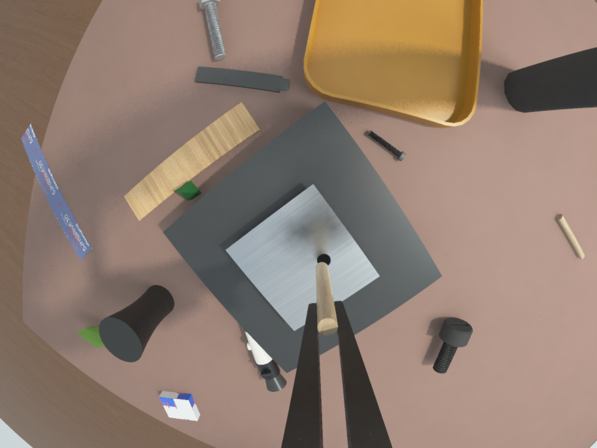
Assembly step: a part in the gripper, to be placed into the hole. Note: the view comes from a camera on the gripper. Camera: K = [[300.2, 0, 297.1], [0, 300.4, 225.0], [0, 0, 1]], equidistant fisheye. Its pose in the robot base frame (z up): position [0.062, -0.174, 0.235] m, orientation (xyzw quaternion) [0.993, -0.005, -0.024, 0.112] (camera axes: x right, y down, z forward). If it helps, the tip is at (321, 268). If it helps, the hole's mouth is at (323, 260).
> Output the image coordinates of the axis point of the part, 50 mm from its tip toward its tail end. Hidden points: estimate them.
(325, 303)
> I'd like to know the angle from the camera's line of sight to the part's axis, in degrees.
18.5 degrees
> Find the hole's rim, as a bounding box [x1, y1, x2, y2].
[317, 254, 330, 267]
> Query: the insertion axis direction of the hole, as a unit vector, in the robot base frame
[0.00, 0.00, -1.00]
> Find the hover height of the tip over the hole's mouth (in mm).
11 mm
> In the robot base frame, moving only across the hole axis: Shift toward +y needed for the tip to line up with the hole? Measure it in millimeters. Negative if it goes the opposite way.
1
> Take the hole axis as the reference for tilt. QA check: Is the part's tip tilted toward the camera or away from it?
The tip is tilted 2.6° away from the camera.
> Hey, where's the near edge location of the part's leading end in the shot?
(321, 262)
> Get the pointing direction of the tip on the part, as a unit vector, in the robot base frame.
[0.00, -0.05, -1.00]
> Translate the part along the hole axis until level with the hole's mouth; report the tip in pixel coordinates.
(321, 262)
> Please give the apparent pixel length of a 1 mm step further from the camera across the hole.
1.5
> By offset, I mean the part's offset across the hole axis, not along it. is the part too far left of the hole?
yes
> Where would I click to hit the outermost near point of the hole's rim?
(323, 254)
